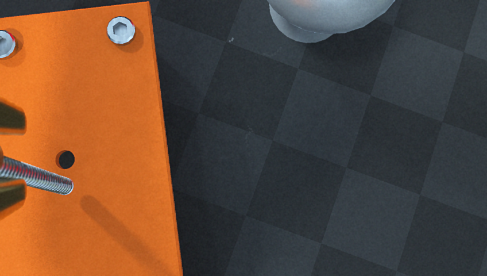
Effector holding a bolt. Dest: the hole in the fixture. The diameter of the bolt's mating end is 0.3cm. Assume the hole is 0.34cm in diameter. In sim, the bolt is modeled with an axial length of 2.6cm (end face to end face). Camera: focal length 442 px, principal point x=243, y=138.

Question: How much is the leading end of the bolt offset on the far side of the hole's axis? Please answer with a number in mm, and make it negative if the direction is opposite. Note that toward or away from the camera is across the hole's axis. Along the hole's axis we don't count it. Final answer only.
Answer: -2
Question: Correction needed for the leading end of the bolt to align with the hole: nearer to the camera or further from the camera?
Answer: further
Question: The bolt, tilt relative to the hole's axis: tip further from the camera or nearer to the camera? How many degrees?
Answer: nearer, 5.3°
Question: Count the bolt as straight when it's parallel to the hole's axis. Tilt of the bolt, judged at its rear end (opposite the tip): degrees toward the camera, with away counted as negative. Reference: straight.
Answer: -5.3°
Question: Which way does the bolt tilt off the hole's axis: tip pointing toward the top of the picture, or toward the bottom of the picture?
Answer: down
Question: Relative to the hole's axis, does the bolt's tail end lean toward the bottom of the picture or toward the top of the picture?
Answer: up
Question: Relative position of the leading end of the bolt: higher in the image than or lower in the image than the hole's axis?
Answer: lower
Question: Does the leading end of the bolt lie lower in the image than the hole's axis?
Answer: yes
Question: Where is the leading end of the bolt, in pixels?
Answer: x=65, y=186
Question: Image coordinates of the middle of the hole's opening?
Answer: x=65, y=159
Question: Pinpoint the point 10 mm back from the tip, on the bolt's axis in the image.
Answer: x=37, y=177
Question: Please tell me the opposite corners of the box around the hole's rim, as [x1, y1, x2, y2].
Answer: [55, 150, 74, 169]
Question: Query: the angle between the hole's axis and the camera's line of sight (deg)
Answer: 19.5°
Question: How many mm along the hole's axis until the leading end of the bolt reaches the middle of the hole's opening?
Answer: 3 mm
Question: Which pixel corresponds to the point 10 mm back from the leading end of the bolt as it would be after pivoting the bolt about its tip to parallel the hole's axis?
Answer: x=41, y=186
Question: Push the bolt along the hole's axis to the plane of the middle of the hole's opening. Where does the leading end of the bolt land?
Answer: x=71, y=186
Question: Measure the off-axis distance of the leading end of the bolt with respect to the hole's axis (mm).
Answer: 5 mm
